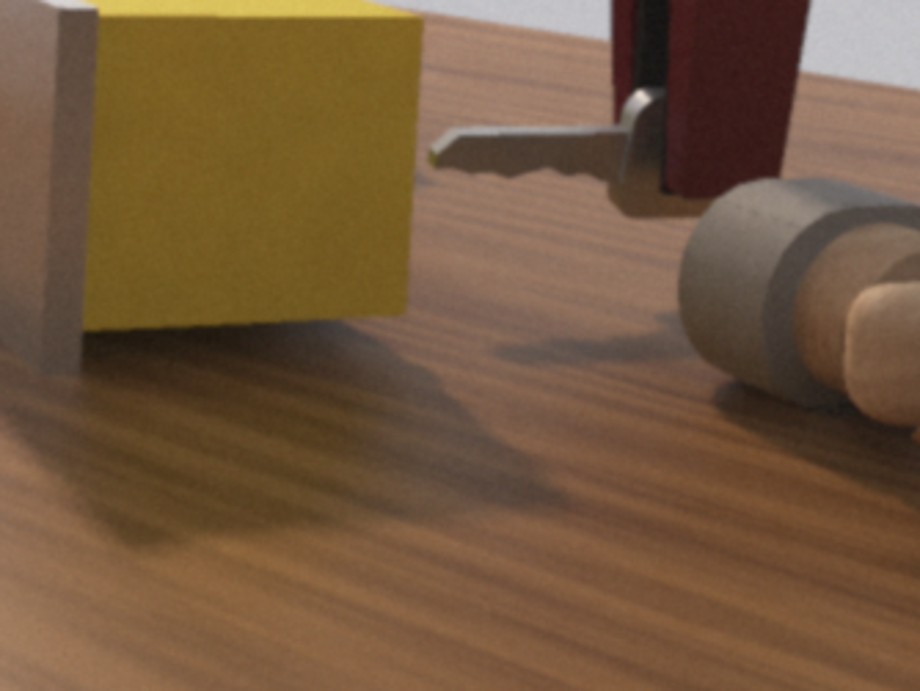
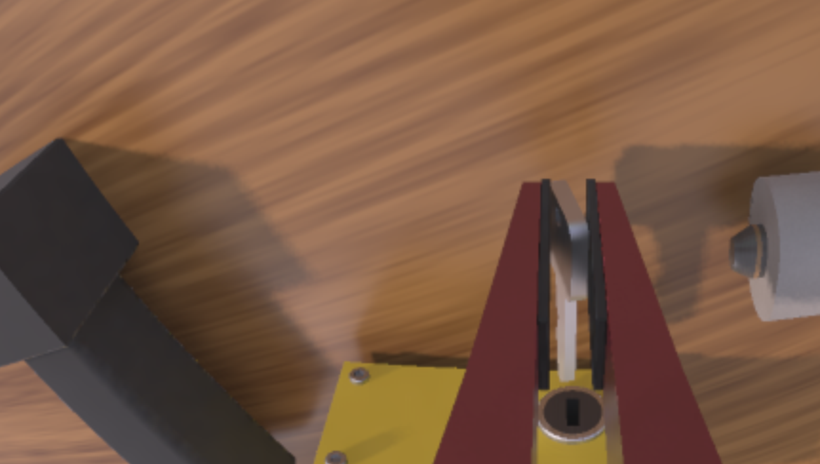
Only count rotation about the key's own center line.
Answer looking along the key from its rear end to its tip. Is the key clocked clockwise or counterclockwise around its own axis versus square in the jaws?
Counterclockwise

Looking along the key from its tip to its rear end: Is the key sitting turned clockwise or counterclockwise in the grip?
Clockwise

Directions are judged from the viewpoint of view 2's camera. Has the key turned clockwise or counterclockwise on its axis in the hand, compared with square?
Counterclockwise

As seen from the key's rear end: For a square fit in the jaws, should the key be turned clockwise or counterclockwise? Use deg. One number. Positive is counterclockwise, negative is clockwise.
-15

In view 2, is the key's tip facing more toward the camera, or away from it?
Away
